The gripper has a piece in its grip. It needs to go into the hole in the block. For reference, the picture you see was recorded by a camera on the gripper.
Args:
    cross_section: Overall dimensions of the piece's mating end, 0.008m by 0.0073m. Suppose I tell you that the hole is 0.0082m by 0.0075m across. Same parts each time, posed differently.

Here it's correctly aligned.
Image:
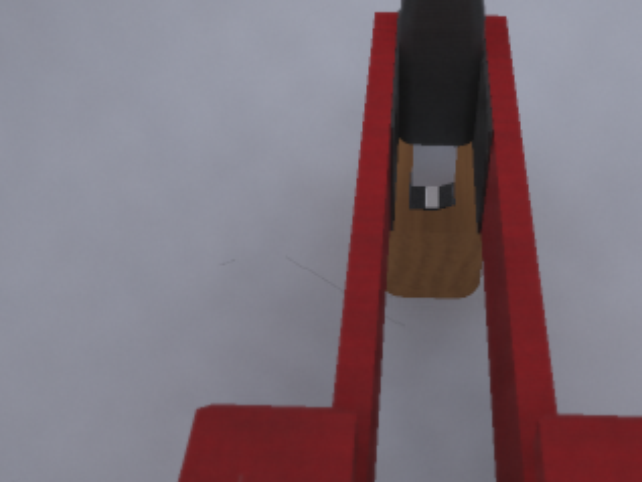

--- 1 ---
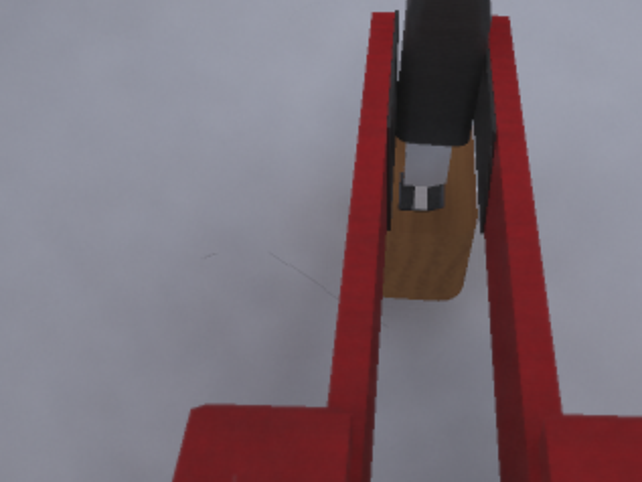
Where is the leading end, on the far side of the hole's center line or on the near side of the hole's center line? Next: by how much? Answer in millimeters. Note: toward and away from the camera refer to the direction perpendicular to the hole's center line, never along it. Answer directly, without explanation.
0.0 mm

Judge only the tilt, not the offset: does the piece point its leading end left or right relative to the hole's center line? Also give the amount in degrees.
0°

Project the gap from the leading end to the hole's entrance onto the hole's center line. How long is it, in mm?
5.7 mm

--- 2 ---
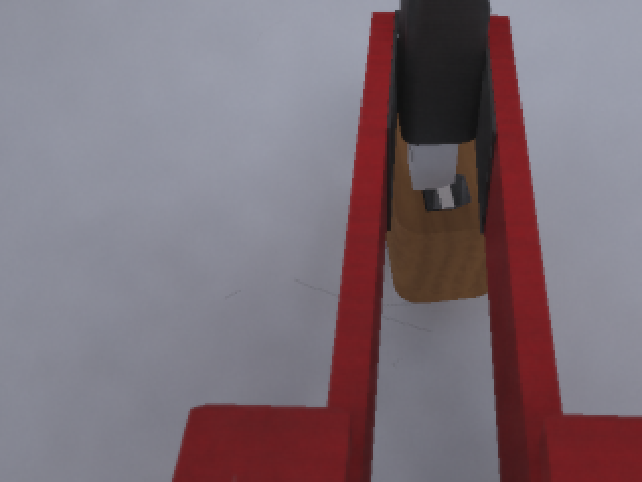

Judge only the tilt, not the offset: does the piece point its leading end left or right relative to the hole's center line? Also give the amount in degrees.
0°

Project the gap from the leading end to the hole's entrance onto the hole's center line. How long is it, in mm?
3.9 mm

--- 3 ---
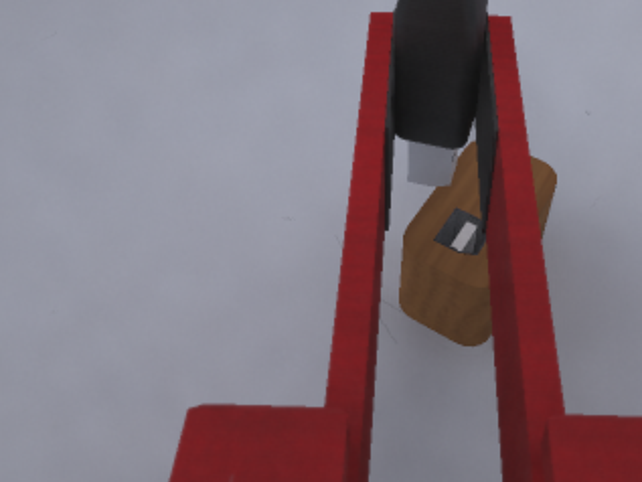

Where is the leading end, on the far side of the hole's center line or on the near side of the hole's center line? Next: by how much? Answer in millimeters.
3.5 mm to the far side

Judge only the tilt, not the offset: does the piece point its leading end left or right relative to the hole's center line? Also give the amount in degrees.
2° right

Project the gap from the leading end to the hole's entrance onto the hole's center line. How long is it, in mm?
11.6 mm

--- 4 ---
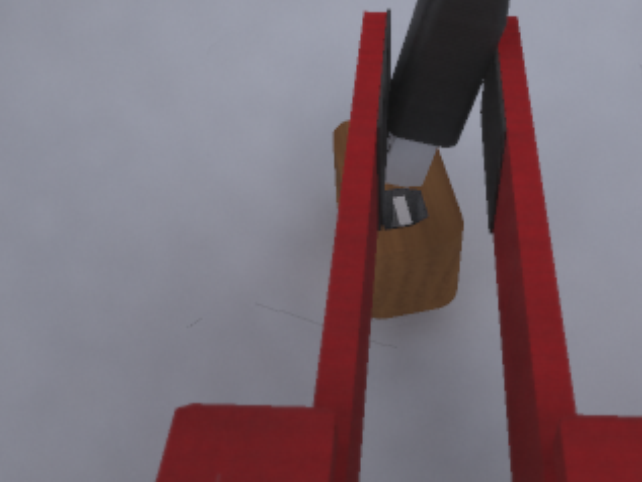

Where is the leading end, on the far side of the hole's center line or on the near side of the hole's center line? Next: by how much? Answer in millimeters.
1.6 mm to the far side

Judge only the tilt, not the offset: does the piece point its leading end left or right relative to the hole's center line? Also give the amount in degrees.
14° left

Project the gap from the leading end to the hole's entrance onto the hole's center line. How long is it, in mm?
7.6 mm

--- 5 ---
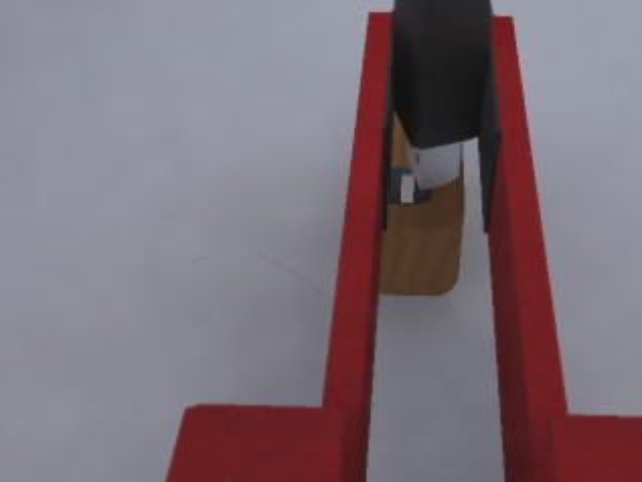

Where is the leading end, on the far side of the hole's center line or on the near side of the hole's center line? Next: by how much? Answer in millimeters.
2.0 mm to the far side

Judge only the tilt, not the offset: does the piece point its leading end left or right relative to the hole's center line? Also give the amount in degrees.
0°

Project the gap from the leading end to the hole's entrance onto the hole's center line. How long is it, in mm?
2.0 mm

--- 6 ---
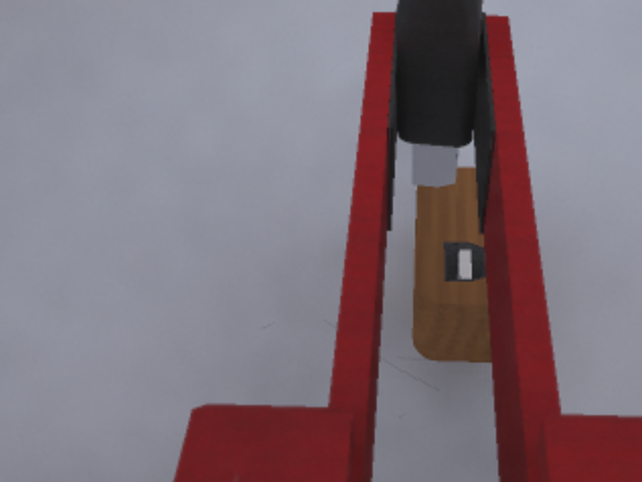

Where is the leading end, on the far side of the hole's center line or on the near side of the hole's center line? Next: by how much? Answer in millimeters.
3.0 mm to the far side

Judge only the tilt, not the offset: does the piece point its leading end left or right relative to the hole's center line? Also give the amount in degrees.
1° right

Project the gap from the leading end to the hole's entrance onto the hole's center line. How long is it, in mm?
20.7 mm

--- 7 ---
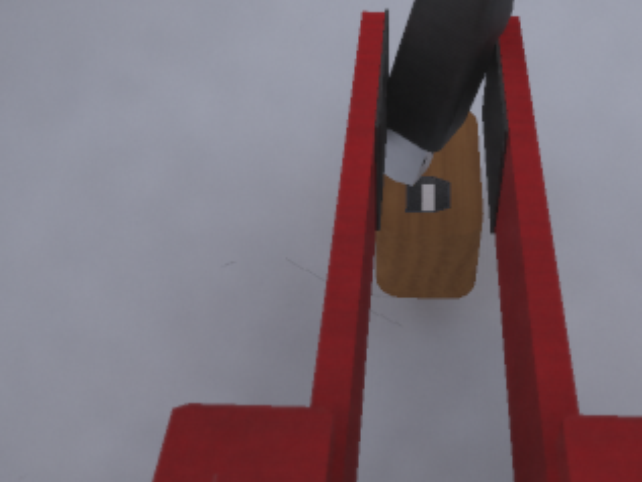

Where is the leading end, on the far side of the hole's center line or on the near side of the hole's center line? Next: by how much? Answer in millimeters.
1.7 mm to the near side

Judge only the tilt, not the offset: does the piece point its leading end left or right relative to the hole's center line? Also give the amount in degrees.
14° left

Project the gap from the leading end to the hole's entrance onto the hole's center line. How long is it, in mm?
8.9 mm
